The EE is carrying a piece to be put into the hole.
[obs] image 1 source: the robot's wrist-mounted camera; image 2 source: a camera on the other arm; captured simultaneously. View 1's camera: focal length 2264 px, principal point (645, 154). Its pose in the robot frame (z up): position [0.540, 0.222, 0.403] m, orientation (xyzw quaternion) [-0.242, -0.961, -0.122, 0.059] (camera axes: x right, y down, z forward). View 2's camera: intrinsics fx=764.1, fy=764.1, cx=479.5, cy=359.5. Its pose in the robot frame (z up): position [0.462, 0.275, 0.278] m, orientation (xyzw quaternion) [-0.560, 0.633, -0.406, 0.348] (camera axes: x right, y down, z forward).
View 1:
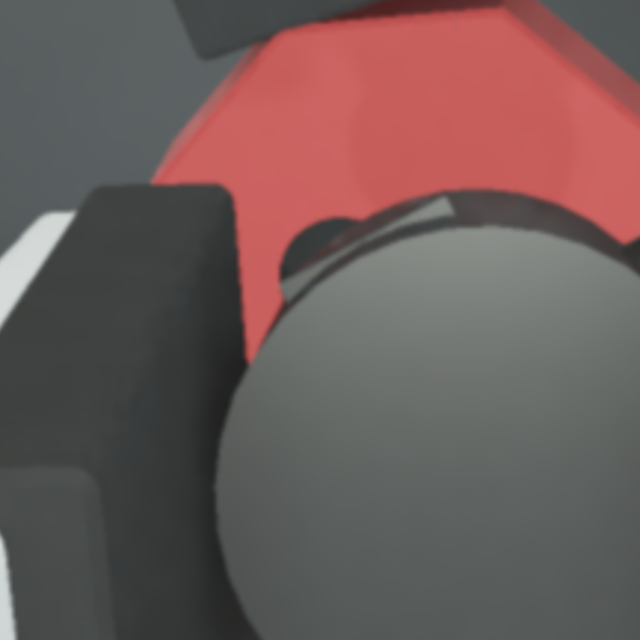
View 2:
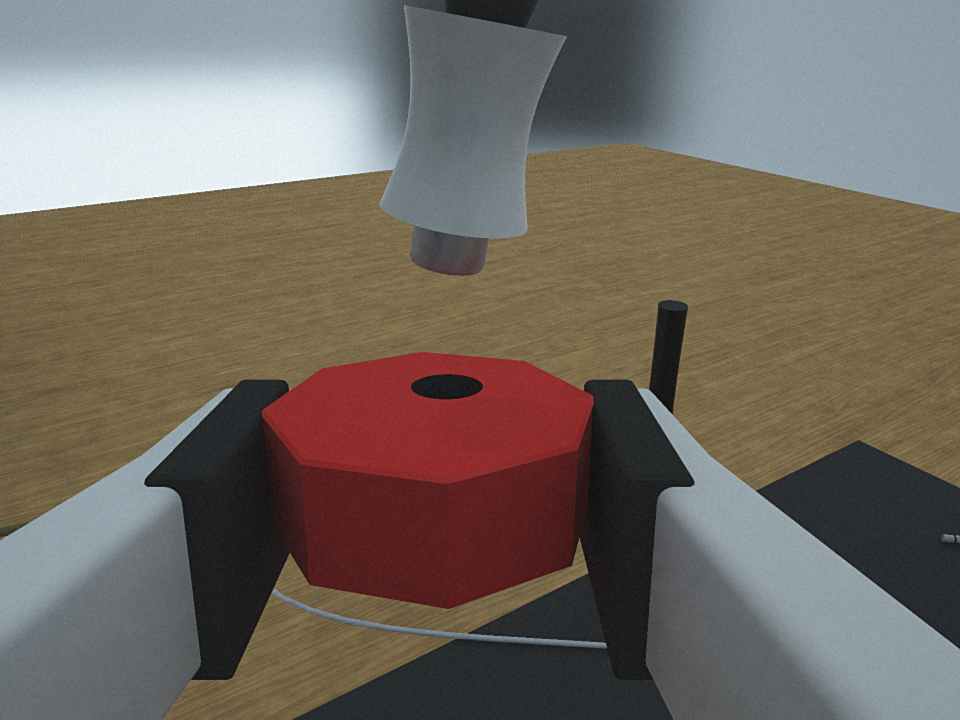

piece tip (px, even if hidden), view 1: (465, 304)
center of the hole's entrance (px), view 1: (342, 277)
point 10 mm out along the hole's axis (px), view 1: (333, 318)
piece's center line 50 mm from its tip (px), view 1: (479, 442)
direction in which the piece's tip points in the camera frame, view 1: [-0.09, -0.07, 0.99]
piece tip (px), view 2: (446, 263)
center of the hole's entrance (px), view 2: (446, 386)
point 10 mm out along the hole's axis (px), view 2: (446, 316)
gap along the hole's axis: 19.4 mm
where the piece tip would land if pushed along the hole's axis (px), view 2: (447, 416)
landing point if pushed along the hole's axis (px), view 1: (468, 225)
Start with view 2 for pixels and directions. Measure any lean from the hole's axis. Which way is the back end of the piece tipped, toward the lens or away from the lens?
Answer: Toward the lens
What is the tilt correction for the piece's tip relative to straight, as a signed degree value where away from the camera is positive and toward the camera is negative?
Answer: -6°
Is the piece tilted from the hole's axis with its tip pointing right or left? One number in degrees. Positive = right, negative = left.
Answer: -9
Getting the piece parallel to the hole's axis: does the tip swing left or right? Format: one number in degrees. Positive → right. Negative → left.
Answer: 9
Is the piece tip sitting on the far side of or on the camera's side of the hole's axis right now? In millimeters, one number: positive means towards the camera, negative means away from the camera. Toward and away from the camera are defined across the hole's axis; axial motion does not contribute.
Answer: 10.8
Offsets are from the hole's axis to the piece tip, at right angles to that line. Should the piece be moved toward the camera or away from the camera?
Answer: away from the camera
